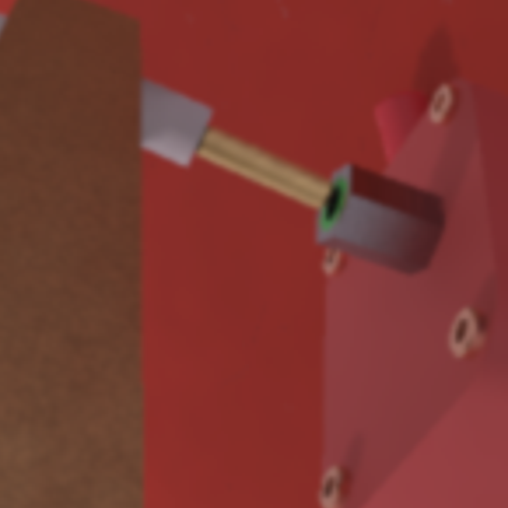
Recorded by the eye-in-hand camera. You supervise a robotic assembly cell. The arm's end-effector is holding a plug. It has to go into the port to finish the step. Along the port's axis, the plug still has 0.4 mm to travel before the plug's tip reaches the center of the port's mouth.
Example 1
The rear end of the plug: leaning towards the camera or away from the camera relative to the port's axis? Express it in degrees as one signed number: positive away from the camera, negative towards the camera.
8

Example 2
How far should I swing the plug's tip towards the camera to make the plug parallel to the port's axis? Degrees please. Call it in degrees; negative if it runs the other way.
-8

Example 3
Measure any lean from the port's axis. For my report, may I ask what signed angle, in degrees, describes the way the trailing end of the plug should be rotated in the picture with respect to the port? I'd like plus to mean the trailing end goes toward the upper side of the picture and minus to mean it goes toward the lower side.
-5°

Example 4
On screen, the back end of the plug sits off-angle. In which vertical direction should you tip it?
Down

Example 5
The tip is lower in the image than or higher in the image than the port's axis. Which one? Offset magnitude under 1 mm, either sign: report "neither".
neither
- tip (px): (329, 196)
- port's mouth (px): (333, 203)
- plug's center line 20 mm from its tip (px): (184, 130)
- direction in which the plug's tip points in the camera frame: [0.90, 0.42, 0.12]
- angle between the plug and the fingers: 99 degrees
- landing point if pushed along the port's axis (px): (331, 197)
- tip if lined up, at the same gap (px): (330, 202)
